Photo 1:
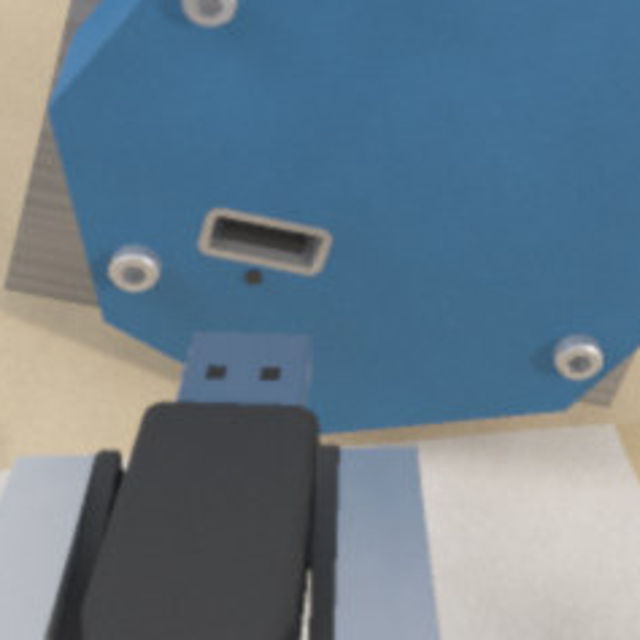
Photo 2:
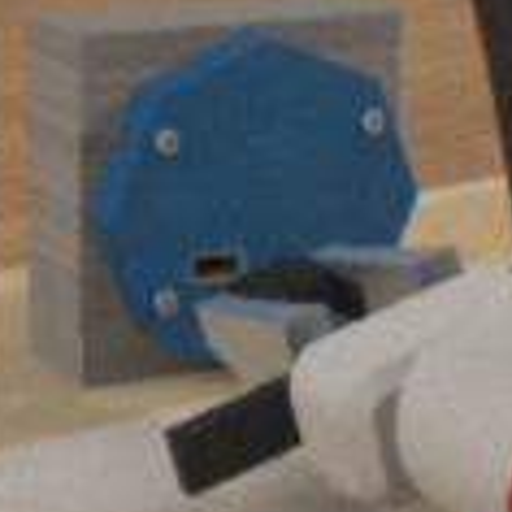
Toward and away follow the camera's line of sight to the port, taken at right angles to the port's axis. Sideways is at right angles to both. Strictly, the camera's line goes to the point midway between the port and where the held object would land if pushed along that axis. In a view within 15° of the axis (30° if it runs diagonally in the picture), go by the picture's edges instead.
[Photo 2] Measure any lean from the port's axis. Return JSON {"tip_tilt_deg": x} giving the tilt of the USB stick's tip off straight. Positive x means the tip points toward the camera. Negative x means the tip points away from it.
{"tip_tilt_deg": -10}
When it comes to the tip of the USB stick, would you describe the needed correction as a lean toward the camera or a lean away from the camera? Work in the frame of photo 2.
Toward
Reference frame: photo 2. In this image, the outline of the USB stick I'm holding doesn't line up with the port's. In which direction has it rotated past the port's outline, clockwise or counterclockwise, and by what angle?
Counterclockwise, 16°.
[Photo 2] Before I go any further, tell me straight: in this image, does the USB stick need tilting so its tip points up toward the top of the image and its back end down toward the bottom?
Yes
